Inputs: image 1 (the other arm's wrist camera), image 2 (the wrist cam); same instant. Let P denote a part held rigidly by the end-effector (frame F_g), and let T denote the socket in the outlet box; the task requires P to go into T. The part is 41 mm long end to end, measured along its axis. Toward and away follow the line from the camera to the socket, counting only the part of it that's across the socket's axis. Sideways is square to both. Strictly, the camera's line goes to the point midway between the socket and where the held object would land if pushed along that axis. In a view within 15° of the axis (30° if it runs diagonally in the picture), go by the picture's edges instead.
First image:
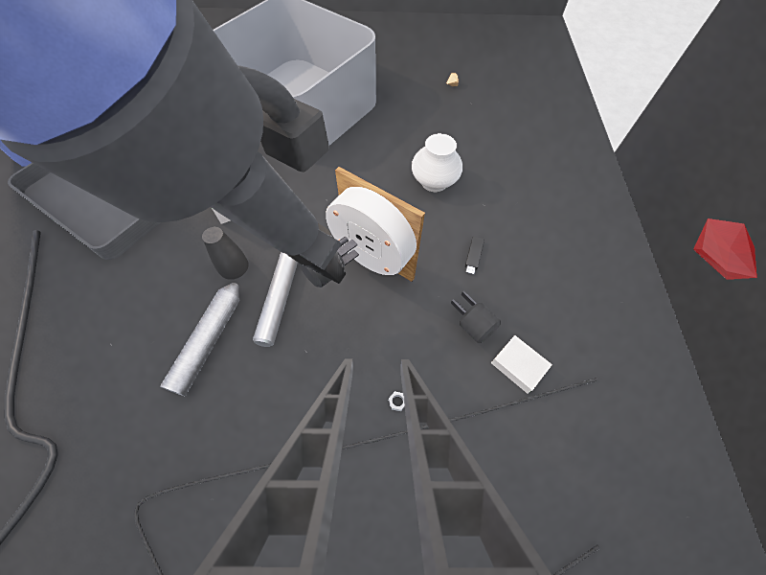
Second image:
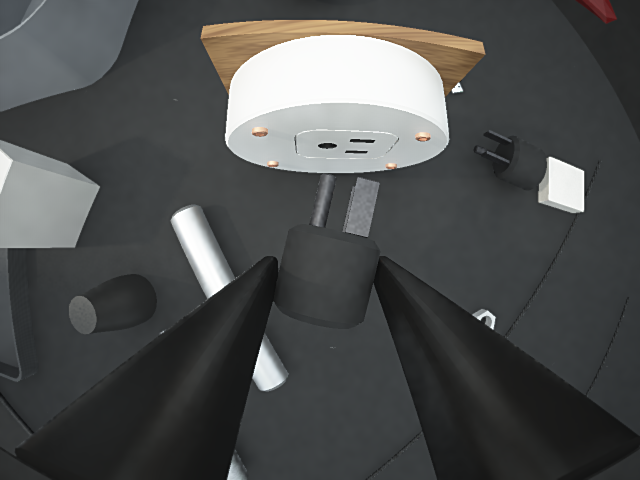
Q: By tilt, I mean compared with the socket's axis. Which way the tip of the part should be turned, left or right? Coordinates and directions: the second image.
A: It should be turned to the left.
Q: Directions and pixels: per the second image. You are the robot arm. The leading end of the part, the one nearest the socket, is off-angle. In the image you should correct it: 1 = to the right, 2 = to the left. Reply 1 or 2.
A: 2
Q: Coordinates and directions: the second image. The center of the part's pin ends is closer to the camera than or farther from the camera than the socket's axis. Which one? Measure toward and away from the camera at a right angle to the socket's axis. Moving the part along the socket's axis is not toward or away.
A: Closer
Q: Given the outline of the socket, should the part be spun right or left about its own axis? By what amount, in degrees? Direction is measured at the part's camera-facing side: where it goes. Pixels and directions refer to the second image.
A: 2.5° right
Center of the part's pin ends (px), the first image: [351, 243]
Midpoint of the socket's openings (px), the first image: [364, 240]
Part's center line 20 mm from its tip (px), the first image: [330, 257]
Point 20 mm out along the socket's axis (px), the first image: [349, 257]
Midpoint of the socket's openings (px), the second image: [344, 146]
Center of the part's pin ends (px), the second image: [348, 179]
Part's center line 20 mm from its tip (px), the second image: [333, 246]
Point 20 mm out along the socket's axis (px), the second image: [345, 203]
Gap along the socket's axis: 14.7 mm
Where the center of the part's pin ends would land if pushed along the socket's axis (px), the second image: [347, 133]
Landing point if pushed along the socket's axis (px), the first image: [363, 230]
